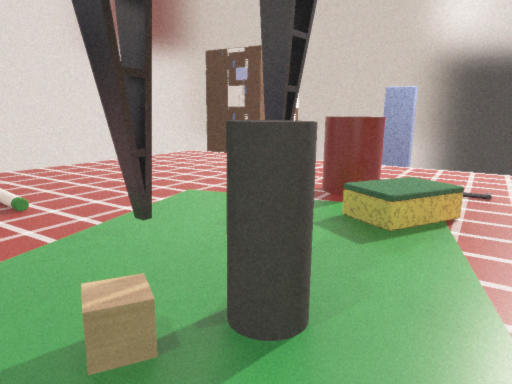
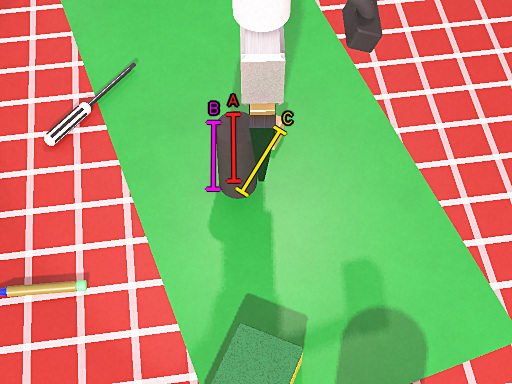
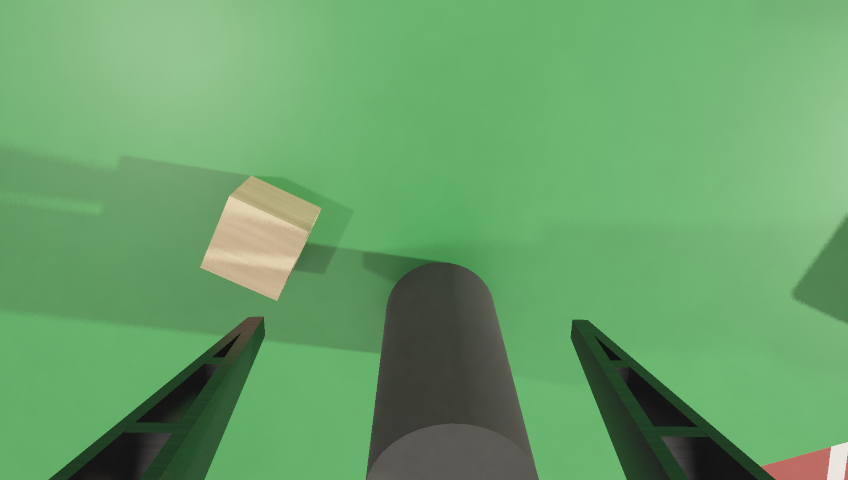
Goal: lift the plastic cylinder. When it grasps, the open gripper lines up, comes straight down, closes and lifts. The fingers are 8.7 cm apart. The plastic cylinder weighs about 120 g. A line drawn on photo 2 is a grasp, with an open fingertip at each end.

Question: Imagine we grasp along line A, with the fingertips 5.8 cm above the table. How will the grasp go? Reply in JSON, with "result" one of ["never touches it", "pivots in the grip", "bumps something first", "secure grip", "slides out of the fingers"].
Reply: {"result": "secure grip"}
